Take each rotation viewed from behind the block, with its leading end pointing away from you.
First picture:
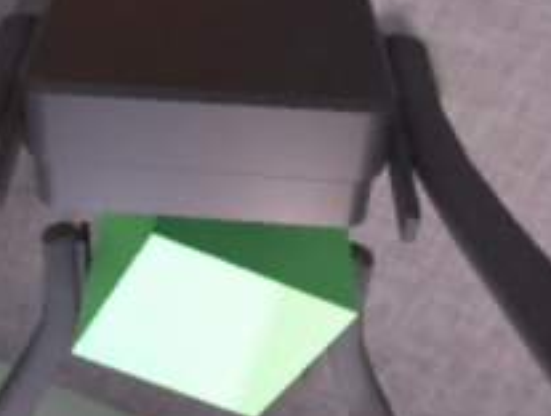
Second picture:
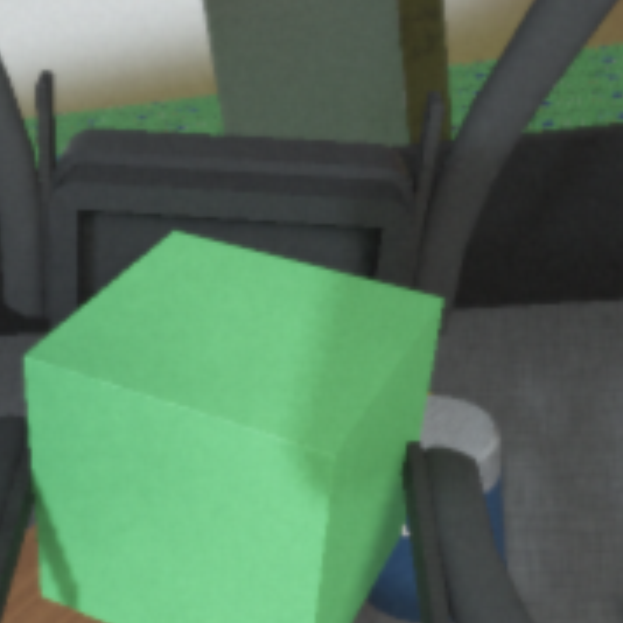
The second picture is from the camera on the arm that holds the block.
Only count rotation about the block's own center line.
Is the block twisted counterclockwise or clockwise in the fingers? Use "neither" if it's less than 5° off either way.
neither
